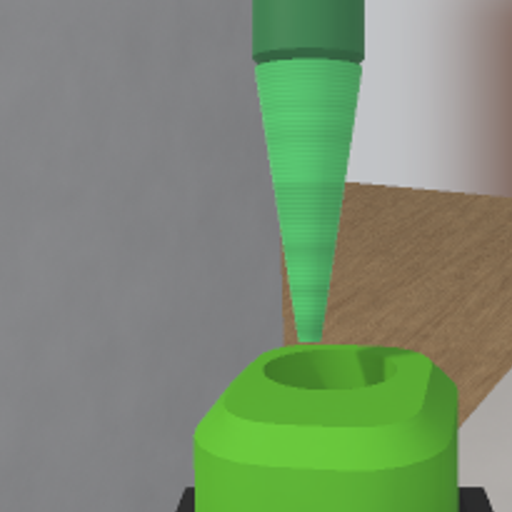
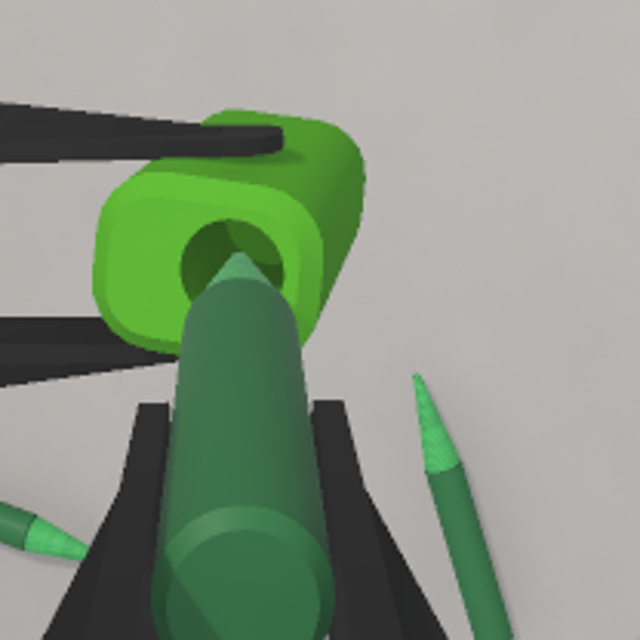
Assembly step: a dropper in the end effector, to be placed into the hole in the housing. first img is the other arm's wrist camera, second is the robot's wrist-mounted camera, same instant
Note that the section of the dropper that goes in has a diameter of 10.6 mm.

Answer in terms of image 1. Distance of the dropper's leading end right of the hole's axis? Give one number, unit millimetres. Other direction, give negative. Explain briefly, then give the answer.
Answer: Tip at [309, 341], hole at [330, 368]
Gap along the axis ≈ 2.1 mm
Pushed straight in, it lands at [310, 363]
Its miss has a component of 20.1 px left
Scale that way ≈ 10.7 px/mm
Offset = 20.1 / 10.7 = 1.9 mm
So: -1.9
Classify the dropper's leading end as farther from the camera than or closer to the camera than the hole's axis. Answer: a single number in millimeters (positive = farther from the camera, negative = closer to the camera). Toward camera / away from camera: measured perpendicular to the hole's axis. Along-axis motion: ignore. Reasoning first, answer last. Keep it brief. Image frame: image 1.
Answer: Image 1: tip at [309, 341], hole at [330, 368]
Image 2: tip at [239, 260], hole at [231, 272]
Let g be the gap along the axis, d the offset away from image 1's camera, and s the offset to the right in image 1
s ≈ -1.9 mm
In image 1 it looks 2.5 mm out along the axis: 0.96 g + 0.29 d = 2.5
In image 2 it looks 0.0 mm across the axis (right is positive): 0.77 d + 0.63 s = 0.0
Solving: g = 2.1 mm, d = 1.6 mm
So: +1.6
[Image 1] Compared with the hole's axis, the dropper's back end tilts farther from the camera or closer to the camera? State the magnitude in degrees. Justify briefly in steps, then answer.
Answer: If it were straight, the dropper would be seen about 74° from end-on
It's seen about 86° from end-on
Its back end leans 86 - 74 = 12° farther from the camera, so its tip points closer to the camera
So: 12° farther
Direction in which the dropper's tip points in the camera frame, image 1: [0.01, 0.99, -0.16]
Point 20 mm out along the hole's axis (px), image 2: [192, 326]
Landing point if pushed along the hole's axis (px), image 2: [243, 255]
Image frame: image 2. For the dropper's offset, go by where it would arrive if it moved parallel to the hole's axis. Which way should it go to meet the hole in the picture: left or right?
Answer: Left
